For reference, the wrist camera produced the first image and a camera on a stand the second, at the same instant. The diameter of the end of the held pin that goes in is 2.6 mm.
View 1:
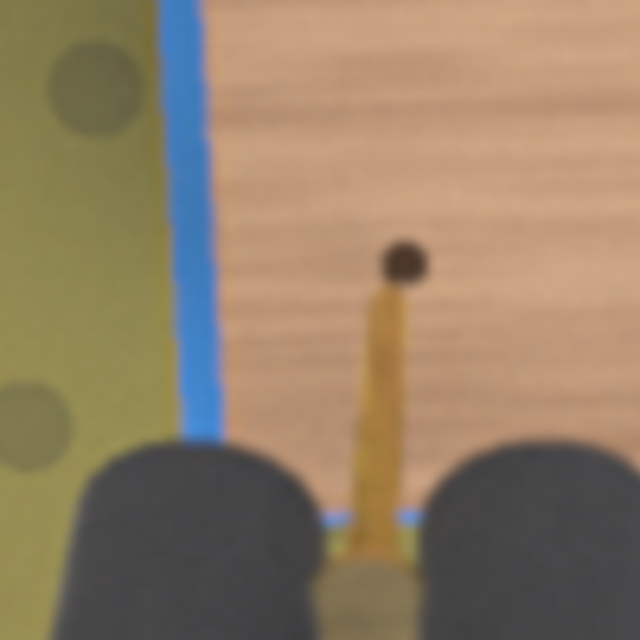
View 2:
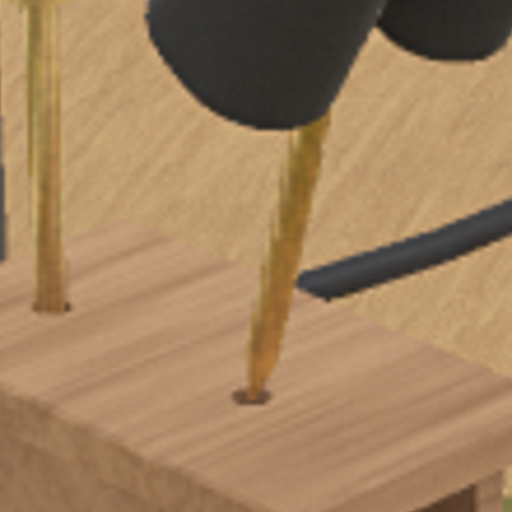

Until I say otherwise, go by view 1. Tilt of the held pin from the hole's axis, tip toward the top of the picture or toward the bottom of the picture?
Up

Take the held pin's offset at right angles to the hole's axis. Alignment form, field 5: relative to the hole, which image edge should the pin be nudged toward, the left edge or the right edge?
Right edge

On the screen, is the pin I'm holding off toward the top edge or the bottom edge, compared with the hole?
bottom

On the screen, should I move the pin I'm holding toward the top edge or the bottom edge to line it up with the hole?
top
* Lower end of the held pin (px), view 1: (389, 283)
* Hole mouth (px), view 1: (404, 264)
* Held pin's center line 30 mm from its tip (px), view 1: (374, 515)
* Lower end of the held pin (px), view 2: (252, 398)
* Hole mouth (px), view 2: (251, 396)
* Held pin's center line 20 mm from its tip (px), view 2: (300, 171)
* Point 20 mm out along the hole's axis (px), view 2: (251, 137)
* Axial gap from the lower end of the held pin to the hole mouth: 0.5 mm
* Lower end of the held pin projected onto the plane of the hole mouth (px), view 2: (252, 405)
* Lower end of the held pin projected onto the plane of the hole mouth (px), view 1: (389, 282)

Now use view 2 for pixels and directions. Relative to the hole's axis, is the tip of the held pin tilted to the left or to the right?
Left

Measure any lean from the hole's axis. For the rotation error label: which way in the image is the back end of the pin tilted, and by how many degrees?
Right, 10°
